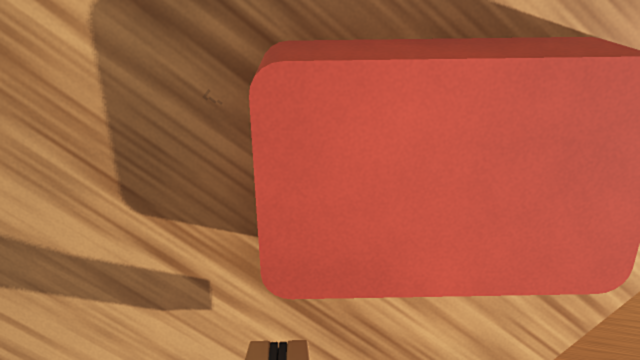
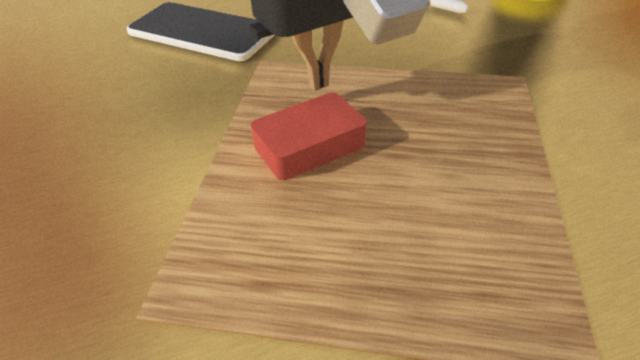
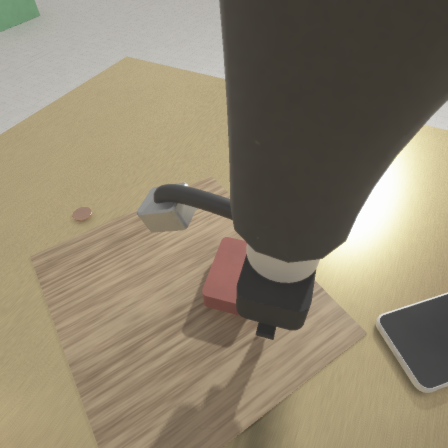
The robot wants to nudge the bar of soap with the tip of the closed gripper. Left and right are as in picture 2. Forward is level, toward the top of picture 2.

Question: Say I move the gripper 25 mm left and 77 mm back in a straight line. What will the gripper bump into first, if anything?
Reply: The bar of soap
